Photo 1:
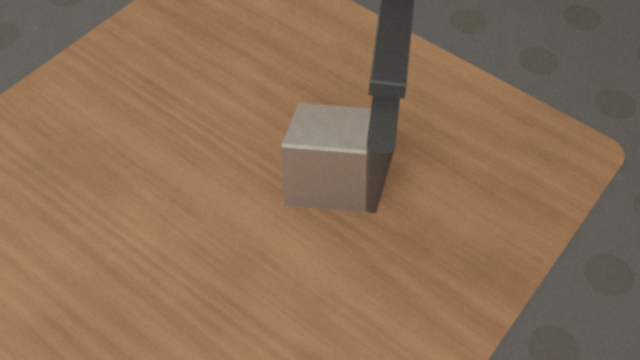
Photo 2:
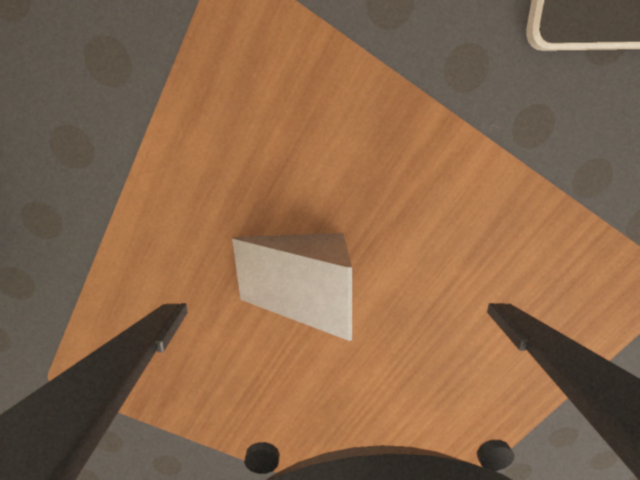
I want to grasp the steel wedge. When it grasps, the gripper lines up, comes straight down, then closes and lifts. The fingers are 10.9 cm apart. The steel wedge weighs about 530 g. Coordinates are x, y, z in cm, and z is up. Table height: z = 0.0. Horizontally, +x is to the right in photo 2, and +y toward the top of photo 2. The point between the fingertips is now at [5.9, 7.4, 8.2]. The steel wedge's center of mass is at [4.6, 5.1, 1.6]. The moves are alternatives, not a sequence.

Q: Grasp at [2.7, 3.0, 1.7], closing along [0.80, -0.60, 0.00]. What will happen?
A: It slips out of the fingers as they lift.

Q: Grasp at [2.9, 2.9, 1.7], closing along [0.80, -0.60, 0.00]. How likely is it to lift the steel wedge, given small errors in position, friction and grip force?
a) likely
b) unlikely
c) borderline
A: b

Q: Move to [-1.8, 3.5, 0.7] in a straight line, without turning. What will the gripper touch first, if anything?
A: The steel wedge
